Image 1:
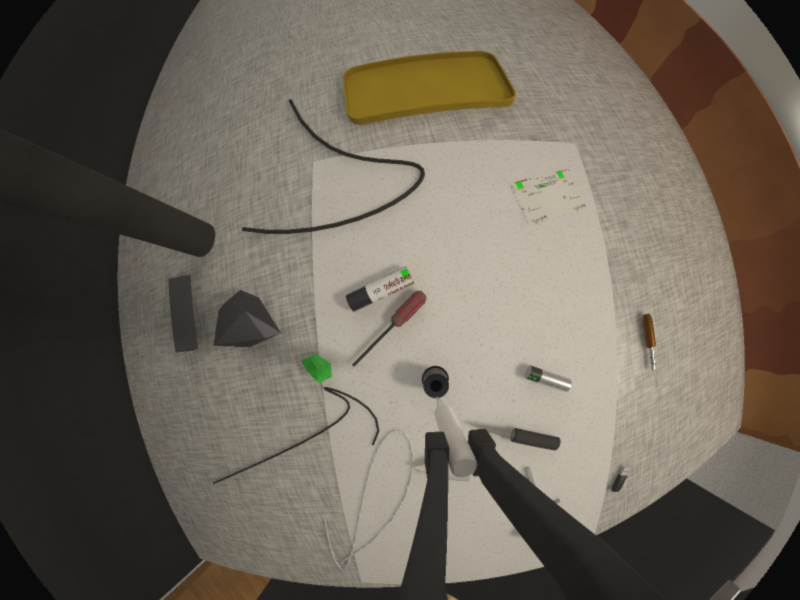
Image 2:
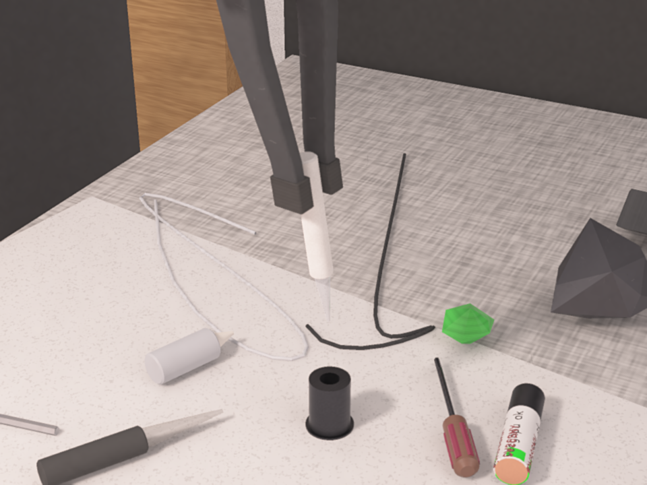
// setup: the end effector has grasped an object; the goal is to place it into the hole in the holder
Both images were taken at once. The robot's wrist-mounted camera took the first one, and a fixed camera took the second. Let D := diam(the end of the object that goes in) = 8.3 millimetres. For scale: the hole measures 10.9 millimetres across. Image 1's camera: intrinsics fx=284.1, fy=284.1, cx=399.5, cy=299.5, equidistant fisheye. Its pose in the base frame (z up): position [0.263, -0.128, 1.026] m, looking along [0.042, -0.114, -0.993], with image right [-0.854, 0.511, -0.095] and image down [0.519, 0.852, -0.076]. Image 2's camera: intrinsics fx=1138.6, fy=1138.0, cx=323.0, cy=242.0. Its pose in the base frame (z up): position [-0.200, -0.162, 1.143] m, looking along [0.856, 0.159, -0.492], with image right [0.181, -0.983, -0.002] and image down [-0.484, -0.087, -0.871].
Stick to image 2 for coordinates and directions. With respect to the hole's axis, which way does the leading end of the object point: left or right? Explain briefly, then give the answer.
Leading end at (328, 320)
50 mm back along its center line: (316, 238)
If it were straight, that would be at (328, 236)
The difference has a component of 12.1 px left
At about 2.02 px/mm, that's 12.1 / 2.02 = 6.0 mm
Its rear end leans asin(6.0 / 50) = 7° that way, so its leading end points right
=> right

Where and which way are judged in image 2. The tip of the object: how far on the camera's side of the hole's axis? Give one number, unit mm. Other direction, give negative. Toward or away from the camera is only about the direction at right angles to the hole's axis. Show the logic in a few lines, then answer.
Image 2: leading end at (328, 320), hole at (329, 378)
Image 1: leading end at (437, 397), hole at (436, 386)
Let g be the gap along the axis, d the offset away from image 2's camera, and s the offset to the right in image 2
s ≈ -0.5 mm
In image 2 it looks 29.8 mm out along the axis: 0.81 g + 0.59 d = 29.8
In image 1 it looks -0.1 mm across the axis (right is positive): -0.84 d - 0.54 s = -0.1
Solving: g = 36.5 mm, d = 0.4 mm
=> -0.4
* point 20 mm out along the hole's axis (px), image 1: (436, 391)
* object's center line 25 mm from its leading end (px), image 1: (442, 410)
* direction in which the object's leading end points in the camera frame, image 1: [0.00, 0.00, 1.00]
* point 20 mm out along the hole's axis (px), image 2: (329, 347)
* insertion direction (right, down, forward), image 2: [0.00, 0.87, 0.49]
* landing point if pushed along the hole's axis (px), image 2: (328, 378)
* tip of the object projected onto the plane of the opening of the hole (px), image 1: (436, 386)

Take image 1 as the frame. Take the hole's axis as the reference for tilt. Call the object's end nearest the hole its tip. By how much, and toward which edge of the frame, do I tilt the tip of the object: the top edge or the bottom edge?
4° toward the bottom edge
